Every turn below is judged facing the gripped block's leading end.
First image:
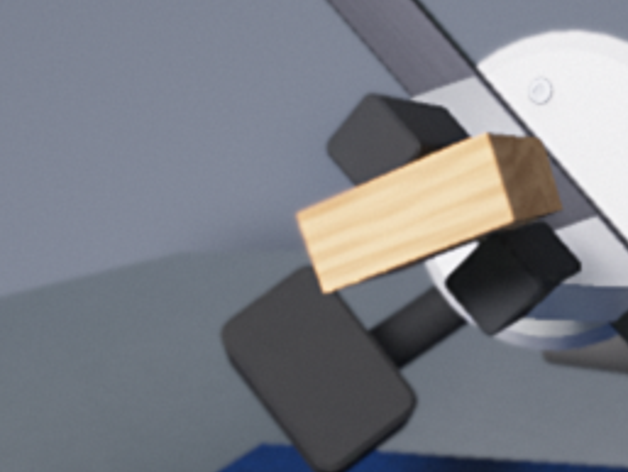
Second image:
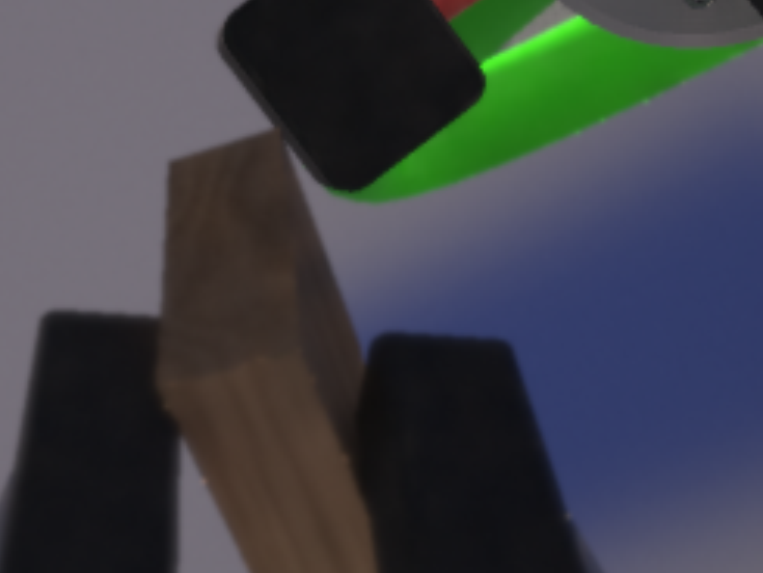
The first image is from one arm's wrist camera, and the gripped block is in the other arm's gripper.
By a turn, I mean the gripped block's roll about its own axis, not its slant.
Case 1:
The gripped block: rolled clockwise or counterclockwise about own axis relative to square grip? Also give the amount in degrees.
24 degrees clockwise

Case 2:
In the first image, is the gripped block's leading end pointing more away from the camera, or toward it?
toward

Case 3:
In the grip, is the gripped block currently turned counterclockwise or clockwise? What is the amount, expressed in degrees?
24 degrees clockwise
